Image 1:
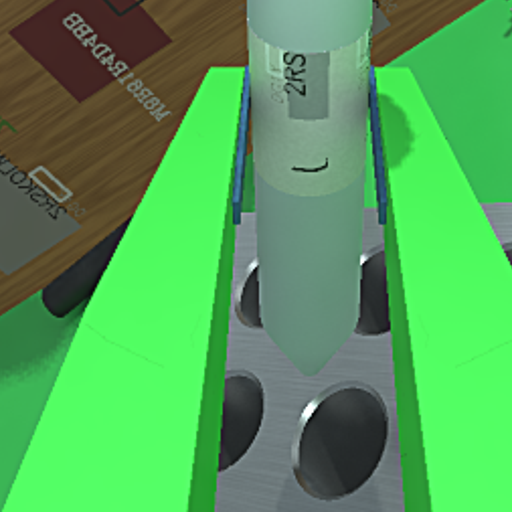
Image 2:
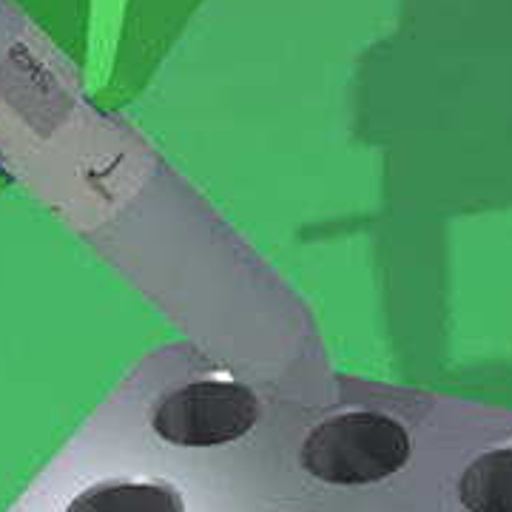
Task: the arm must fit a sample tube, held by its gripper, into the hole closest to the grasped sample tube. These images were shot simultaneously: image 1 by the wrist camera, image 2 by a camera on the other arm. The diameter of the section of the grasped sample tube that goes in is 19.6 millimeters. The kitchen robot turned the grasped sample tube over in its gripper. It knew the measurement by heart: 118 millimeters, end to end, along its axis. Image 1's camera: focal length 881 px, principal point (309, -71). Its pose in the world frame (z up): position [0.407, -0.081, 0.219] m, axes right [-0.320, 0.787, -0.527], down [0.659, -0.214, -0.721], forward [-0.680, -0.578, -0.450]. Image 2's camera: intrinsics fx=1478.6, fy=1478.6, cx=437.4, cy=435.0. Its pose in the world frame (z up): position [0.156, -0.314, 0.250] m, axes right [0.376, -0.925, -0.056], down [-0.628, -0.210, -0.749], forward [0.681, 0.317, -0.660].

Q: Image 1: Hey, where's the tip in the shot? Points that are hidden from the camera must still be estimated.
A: (309, 365)

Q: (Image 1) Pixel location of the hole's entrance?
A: (339, 437)

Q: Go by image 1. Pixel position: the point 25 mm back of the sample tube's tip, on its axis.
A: (309, 283)

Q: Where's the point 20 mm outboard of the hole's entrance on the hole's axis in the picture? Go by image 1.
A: (287, 391)

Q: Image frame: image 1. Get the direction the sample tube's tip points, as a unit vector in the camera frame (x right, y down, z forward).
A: [0.00, 0.87, 0.49]

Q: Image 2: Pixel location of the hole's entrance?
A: (356, 443)

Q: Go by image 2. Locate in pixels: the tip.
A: (330, 399)

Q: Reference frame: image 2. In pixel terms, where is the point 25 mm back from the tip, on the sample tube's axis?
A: (244, 316)

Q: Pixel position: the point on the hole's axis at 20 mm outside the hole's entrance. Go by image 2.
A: (346, 365)

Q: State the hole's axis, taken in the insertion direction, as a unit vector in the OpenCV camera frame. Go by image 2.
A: [0.06, 0.75, 0.66]

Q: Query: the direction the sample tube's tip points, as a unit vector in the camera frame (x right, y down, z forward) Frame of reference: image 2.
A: [0.57, 0.58, 0.57]

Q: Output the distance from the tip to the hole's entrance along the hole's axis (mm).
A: 17 mm

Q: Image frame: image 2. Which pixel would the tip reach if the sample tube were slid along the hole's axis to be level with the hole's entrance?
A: (338, 465)

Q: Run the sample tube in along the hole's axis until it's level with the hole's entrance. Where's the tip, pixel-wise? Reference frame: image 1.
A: (350, 404)

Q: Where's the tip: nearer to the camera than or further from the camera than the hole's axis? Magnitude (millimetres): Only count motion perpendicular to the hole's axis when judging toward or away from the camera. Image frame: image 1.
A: Further, 3 mm

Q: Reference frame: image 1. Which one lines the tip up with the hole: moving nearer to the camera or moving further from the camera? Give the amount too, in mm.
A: Nearer, 3 mm

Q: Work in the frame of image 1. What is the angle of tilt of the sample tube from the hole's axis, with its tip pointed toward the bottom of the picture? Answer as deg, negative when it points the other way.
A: 24.9

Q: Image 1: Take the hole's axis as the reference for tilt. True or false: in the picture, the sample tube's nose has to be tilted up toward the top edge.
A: True

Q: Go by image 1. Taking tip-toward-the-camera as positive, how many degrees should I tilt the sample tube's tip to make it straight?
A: 20.5 degrees

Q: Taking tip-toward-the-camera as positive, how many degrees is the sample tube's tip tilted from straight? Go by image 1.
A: -20.5 degrees
